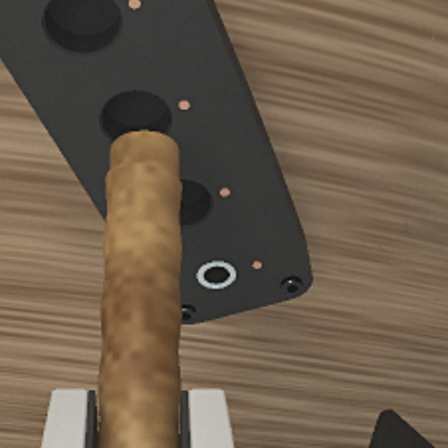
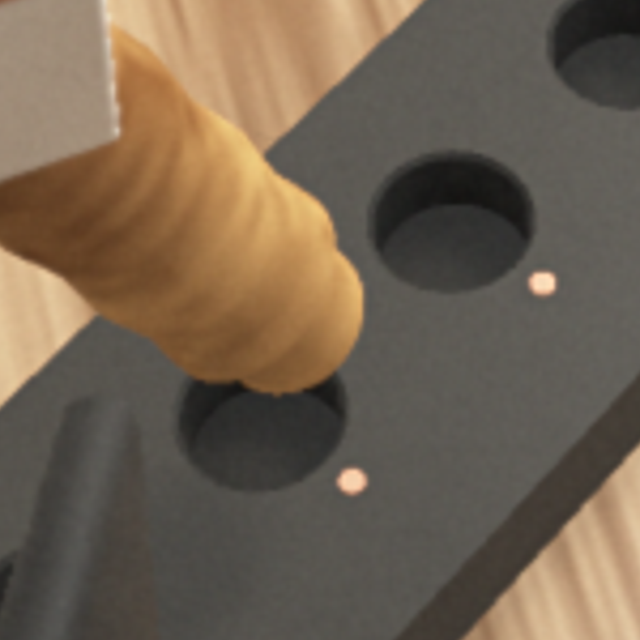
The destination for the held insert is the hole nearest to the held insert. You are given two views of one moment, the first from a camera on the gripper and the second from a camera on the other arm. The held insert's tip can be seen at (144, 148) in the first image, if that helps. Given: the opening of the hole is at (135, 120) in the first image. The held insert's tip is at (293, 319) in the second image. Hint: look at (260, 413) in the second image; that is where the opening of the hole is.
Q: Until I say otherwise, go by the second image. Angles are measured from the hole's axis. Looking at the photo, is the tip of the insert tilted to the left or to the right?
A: To the right.
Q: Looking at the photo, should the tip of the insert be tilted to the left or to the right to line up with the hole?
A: To the left.
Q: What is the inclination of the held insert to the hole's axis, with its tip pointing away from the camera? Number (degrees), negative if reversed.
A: 4
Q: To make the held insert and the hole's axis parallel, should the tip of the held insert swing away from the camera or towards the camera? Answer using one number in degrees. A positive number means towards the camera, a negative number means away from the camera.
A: 4
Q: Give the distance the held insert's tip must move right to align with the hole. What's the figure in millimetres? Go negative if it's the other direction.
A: -4
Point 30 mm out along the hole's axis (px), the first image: (133, 226)
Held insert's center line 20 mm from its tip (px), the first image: (142, 252)
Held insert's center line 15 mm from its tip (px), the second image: (195, 242)
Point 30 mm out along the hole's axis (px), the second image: (204, 198)
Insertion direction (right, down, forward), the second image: [0.02, 0.42, 0.91]
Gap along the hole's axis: 14 mm
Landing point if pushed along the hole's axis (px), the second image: (312, 410)
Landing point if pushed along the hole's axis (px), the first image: (145, 104)
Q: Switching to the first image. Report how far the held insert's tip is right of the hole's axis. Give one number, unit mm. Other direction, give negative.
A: 2
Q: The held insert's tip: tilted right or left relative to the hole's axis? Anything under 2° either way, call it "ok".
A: ok
